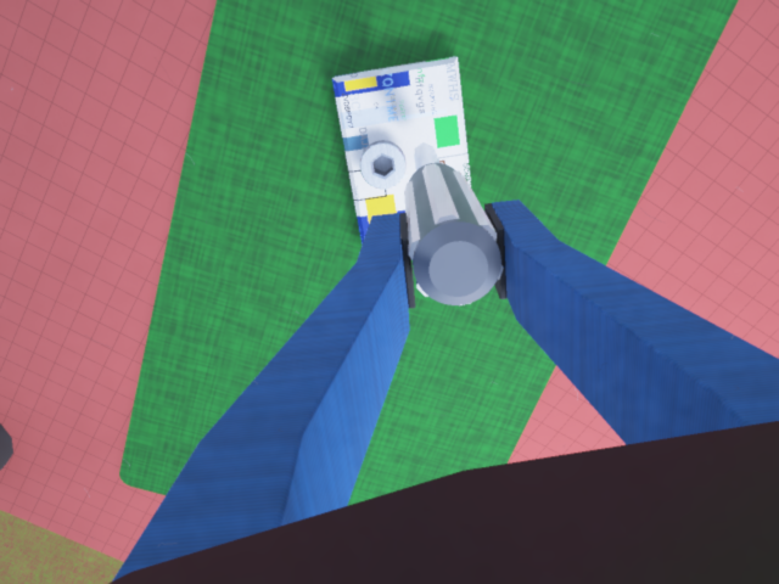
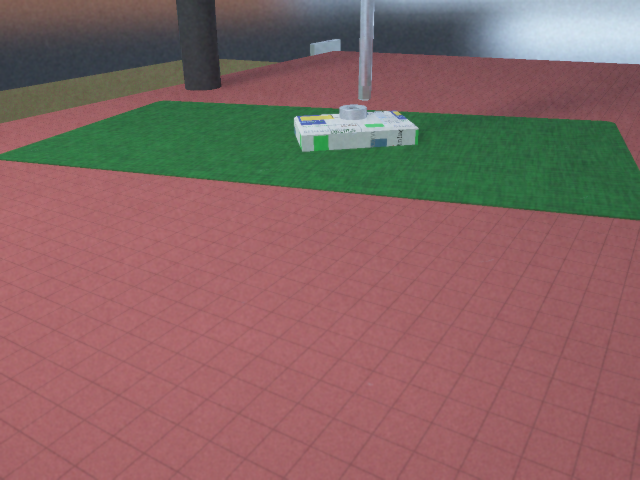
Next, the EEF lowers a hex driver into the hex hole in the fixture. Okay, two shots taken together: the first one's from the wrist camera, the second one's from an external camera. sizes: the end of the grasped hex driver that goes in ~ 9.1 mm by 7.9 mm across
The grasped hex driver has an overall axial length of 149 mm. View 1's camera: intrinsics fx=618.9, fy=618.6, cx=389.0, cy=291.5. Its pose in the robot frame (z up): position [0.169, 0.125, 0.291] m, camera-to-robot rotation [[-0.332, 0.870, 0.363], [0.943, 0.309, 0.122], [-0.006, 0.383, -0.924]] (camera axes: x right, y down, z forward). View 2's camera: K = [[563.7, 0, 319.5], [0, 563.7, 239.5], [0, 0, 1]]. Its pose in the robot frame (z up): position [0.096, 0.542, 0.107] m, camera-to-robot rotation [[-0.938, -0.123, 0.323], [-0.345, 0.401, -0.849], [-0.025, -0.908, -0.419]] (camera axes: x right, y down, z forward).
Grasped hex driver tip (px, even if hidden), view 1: (424, 152)
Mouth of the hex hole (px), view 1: (383, 166)
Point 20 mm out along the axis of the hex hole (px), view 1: (382, 176)
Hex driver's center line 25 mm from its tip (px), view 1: (427, 162)
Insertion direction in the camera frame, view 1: [0.01, -0.38, 0.92]
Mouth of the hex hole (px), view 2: (353, 107)
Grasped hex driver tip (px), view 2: (364, 99)
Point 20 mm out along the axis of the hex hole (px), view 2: (353, 79)
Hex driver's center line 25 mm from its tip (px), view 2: (365, 62)
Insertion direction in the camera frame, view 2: [0.03, 0.91, 0.42]
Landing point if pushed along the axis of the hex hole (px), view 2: (364, 112)
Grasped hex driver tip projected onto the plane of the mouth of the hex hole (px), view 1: (423, 149)
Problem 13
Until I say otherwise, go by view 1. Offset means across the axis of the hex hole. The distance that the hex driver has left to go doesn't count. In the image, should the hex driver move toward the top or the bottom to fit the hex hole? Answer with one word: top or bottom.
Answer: bottom
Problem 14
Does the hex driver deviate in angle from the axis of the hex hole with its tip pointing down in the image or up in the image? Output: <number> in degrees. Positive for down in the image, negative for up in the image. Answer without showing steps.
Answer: 1
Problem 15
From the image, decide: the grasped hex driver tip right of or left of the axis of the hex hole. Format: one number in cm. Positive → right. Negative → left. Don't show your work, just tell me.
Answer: 1.74
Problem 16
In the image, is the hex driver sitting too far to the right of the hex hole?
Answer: Yes
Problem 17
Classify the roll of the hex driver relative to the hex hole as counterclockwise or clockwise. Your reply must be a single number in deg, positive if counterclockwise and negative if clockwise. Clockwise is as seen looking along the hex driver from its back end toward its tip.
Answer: -2
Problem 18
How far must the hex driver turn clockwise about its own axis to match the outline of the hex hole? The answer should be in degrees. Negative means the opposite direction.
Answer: -2
